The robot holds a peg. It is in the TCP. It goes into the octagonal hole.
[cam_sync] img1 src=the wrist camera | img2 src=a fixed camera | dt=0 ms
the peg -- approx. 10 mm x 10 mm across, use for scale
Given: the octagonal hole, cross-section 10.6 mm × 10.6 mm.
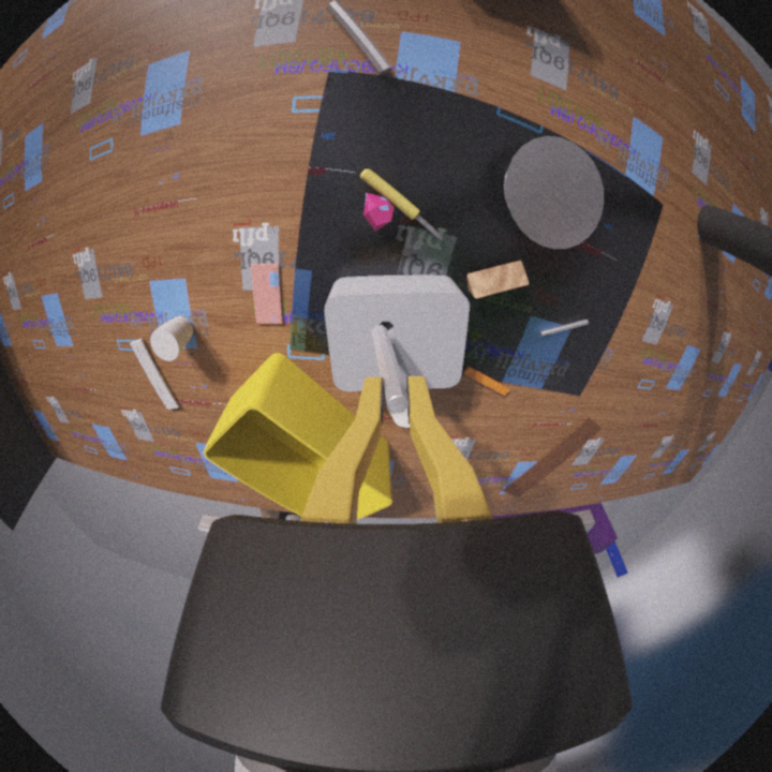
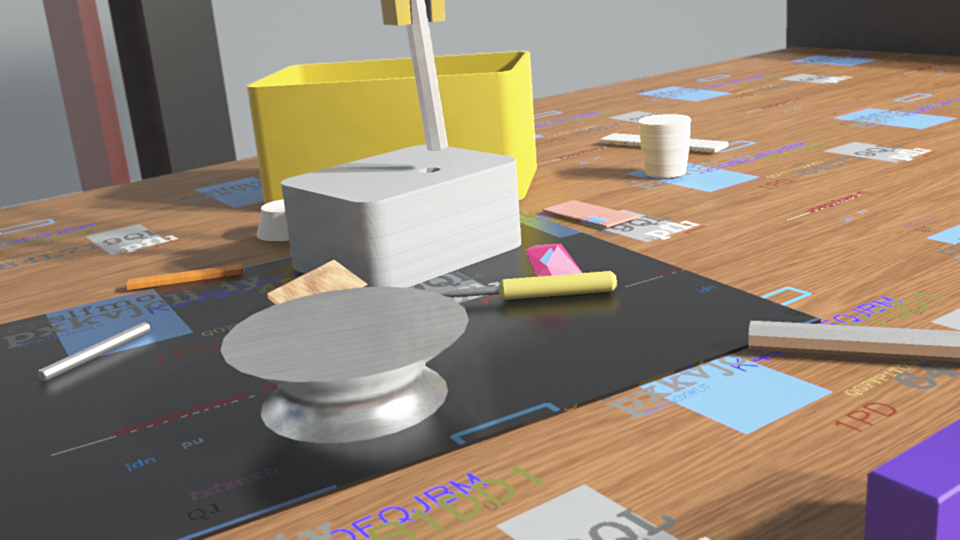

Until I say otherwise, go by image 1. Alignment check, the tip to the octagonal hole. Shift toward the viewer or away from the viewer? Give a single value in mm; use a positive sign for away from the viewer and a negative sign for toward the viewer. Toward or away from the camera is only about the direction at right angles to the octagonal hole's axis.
2.1
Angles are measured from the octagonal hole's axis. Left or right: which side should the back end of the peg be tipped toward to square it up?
Left
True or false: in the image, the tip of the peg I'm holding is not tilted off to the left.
False
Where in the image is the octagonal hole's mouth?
(386, 328)
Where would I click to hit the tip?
(379, 332)
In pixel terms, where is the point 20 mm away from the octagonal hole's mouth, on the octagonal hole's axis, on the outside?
(387, 341)
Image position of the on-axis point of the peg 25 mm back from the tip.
(383, 349)
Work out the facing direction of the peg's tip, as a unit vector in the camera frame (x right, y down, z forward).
[-0.13, -0.57, 0.81]
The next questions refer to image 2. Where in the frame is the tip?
(437, 147)
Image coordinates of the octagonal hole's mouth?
(429, 170)
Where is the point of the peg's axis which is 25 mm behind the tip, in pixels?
(429, 98)
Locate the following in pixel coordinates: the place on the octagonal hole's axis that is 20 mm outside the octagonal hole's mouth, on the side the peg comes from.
(425, 130)
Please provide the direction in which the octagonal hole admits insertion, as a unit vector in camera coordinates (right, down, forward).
[0.08, 0.94, 0.32]
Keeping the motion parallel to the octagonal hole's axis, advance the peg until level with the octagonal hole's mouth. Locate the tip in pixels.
(439, 168)
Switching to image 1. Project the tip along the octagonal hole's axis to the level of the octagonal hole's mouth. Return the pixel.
(379, 325)
